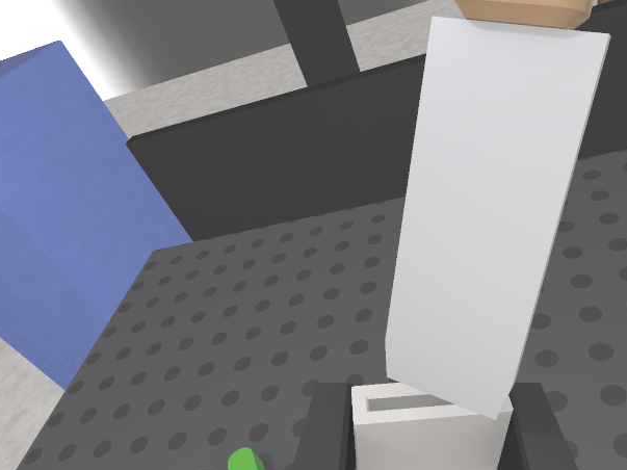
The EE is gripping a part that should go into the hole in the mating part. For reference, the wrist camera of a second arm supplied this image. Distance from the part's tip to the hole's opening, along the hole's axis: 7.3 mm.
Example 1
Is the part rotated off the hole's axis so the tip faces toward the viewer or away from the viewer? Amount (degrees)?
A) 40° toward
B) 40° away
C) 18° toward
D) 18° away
C

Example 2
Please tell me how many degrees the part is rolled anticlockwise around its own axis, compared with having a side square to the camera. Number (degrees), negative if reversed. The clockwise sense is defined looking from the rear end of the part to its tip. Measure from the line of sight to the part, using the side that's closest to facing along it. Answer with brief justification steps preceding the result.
Across its tip, its midline runs from [388, 375] to [496, 418]
Square to the camera, that would run from [382, 383] to [499, 409]
So it's rolled about 16° clockwise
Final answer: -16

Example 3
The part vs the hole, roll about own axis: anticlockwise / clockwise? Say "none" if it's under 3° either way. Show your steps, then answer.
Across its tip, its midline runs from [388, 375] to [496, 418]
Matched to the hole, that would run from [381, 394] to [496, 398]
So it's rolled about 35° clockwise
Final answer: Clockwise

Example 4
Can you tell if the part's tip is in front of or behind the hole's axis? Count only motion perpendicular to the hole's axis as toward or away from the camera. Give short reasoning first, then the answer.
Tip at [440, 396], hole at [430, 398]
Gap along the axis ≈ 7.3 mm
Pushed straight in, it lands at [437, 419]
Its miss has a component of 20.0 px toward the viewer
Scale that way ≈ 3.99 px/mm
Offset = 20.0 / 3.99 = 5.0 mm
Final answer: In front
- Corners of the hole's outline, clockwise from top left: [368, 397], [490, 387], [493, 399], [369, 409]
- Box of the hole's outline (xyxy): [368, 387, 493, 409]
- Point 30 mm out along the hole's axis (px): [441, 286]
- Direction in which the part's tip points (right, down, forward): [-0.13, 0.90, 0.42]
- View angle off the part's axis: 57°
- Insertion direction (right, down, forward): [-0.01, 0.74, 0.67]
